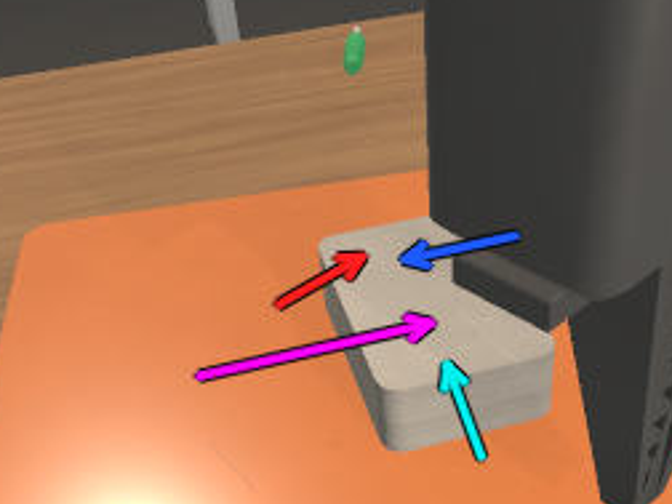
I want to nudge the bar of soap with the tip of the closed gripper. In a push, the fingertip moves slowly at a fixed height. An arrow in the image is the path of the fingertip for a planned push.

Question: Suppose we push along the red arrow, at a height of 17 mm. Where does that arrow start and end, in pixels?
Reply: From (279, 304) to (362, 256)

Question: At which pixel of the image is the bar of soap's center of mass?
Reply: (428, 320)

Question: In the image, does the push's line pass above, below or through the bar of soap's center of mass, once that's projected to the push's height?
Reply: Above it

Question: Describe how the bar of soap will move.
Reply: It slides, and turns clockwise by about 25° (seen from above).
